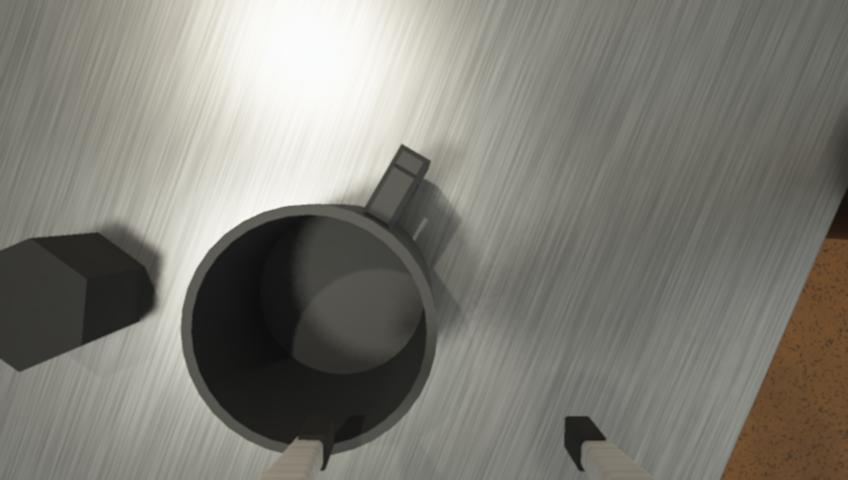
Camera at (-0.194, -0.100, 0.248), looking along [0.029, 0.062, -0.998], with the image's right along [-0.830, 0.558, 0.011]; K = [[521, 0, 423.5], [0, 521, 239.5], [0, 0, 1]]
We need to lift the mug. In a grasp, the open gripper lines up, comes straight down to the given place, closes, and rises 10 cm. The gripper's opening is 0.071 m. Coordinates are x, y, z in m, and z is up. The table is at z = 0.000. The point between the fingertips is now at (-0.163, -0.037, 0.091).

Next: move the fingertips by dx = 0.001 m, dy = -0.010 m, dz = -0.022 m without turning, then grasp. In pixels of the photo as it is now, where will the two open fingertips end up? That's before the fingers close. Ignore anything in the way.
(326, 381) and (528, 382)

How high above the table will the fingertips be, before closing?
0.069 m

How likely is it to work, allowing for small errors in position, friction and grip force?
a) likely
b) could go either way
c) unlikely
a

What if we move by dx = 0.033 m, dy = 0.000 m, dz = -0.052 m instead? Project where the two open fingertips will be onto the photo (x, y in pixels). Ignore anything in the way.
(288, 420) and (462, 420)
